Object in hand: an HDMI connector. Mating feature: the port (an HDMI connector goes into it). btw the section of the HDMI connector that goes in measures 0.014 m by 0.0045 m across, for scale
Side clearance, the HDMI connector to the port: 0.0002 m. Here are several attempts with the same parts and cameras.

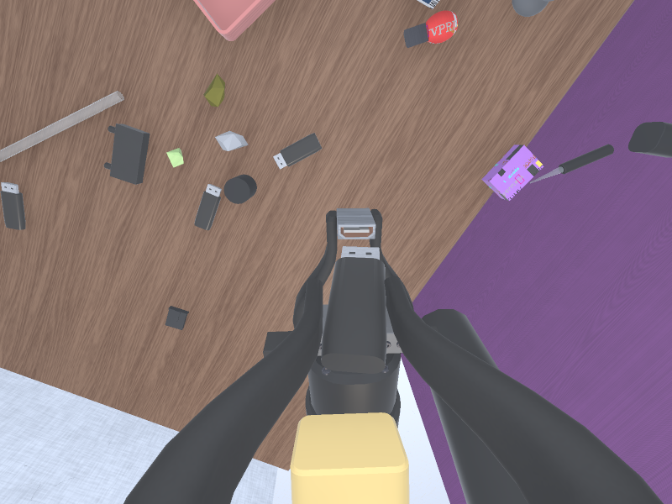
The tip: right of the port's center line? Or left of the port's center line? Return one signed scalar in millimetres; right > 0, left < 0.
0.0
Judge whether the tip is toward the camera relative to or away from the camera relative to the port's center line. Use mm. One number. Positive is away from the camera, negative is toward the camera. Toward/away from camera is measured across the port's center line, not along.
0.0
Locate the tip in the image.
(360, 251)
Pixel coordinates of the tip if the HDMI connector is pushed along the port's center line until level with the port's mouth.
(356, 232)
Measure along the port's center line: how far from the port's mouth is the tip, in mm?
19.4 mm

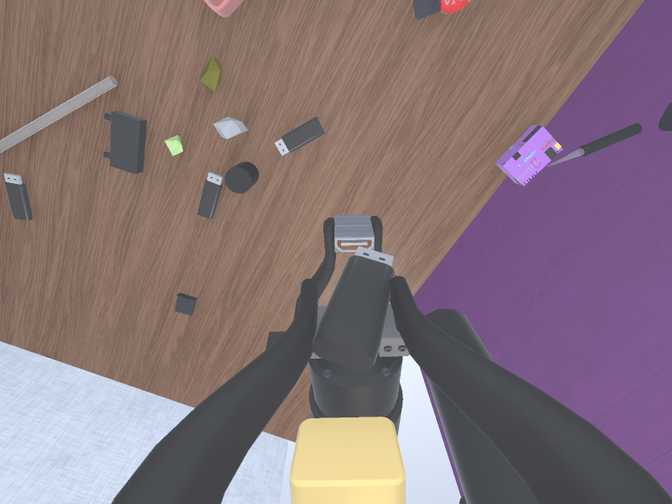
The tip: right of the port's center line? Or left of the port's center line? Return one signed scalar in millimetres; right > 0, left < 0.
7.5
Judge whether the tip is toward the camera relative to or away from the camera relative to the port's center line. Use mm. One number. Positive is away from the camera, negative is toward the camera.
-0.5
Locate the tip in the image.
(374, 255)
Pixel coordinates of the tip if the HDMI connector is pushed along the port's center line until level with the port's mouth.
(371, 241)
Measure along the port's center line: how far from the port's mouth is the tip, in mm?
11.1 mm

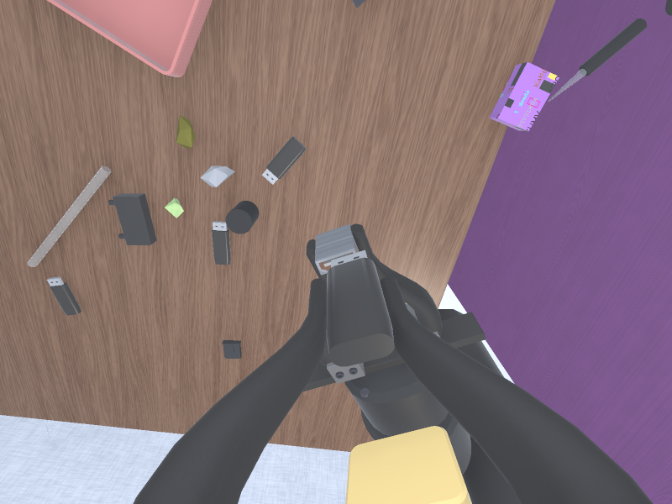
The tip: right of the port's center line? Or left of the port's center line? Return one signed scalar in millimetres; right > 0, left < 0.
4.8
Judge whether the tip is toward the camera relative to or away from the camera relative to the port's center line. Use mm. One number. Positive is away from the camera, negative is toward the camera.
-1.0
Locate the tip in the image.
(349, 259)
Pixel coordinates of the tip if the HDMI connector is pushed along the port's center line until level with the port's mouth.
(349, 258)
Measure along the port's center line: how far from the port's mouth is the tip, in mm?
0.7 mm

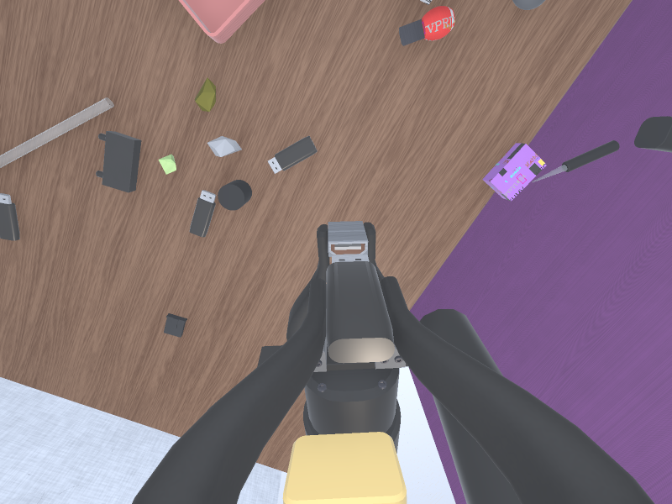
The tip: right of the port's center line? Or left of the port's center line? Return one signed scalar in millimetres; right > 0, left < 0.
0.0
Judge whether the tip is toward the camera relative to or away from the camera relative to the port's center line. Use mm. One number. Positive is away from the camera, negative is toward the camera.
0.0
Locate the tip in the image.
(349, 259)
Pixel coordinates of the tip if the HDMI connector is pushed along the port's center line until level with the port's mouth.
(348, 249)
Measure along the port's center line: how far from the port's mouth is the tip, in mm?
9.5 mm

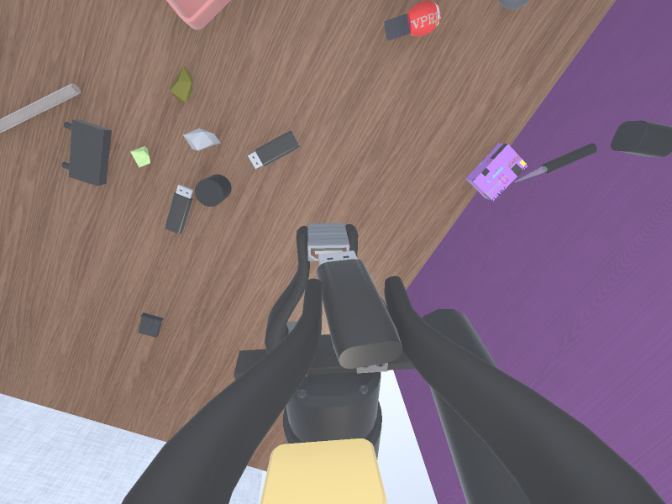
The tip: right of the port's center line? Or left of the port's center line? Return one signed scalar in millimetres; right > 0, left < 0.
2.7
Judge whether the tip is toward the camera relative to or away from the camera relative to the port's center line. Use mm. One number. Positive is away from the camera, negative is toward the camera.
-0.1
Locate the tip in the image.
(336, 257)
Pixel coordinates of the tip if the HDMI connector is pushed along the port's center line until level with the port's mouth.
(335, 252)
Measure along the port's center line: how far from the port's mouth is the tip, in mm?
4.1 mm

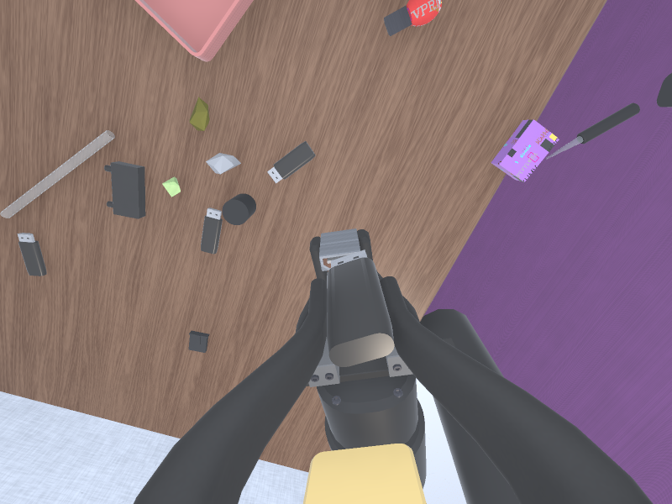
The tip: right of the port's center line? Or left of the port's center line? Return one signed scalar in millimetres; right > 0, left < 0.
3.5
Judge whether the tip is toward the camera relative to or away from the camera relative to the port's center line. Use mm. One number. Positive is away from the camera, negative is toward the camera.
-2.0
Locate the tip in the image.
(349, 259)
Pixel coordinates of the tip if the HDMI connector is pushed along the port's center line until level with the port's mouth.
(349, 256)
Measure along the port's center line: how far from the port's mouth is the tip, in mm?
2.7 mm
